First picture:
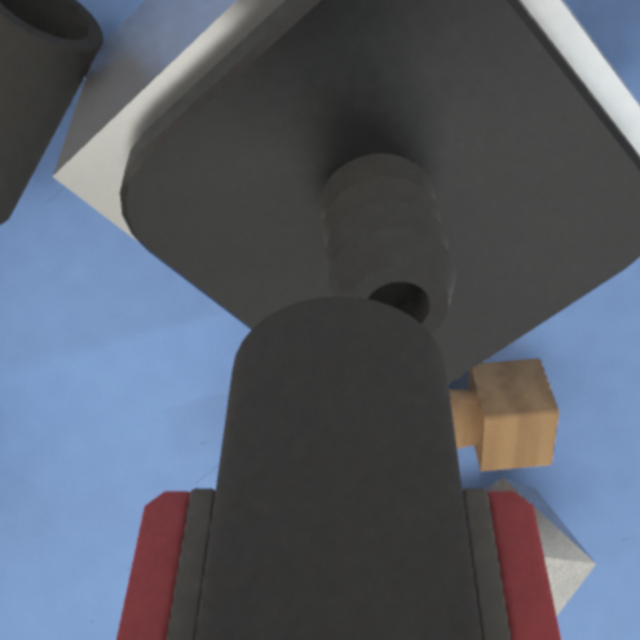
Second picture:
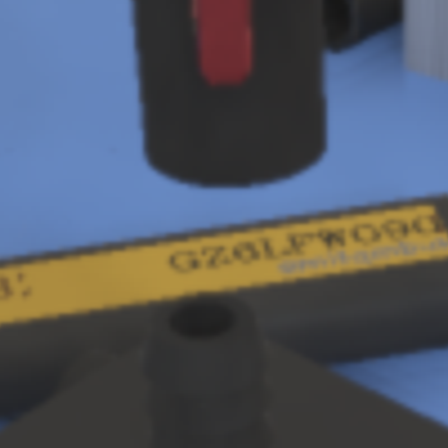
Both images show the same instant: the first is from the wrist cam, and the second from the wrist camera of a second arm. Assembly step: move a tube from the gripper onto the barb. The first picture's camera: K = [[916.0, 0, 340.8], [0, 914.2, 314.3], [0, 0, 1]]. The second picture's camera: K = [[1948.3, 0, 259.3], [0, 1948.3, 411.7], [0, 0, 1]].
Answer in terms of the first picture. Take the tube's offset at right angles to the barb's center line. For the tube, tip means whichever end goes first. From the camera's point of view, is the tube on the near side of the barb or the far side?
The near side.

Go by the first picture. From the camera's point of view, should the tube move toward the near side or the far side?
Toward the far side.

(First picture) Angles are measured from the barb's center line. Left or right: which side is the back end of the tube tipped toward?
Left

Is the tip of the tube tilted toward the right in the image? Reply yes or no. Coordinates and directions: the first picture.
yes

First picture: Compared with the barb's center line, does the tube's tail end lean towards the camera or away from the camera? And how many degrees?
towards, 1°
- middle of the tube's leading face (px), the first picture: (339, 378)
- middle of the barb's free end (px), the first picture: (397, 308)
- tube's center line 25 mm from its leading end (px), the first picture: (338, 598)
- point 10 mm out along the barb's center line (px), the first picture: (408, 365)
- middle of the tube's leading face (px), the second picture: (236, 150)
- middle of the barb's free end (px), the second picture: (202, 319)
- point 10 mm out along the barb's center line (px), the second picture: (196, 246)
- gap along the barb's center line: 17.6 mm
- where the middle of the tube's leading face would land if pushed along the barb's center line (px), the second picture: (243, 279)
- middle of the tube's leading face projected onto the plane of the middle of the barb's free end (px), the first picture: (328, 272)

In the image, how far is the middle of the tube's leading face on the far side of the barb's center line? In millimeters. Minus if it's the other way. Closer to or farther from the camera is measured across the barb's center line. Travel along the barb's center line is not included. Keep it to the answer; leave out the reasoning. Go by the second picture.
8.4
